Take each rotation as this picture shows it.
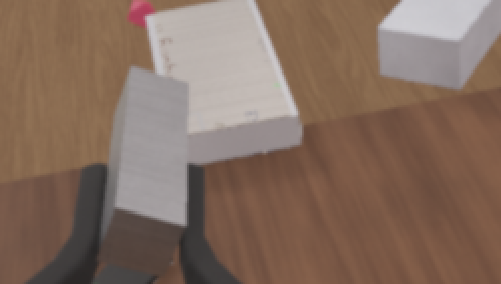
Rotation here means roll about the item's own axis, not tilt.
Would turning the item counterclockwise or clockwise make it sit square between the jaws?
counterclockwise
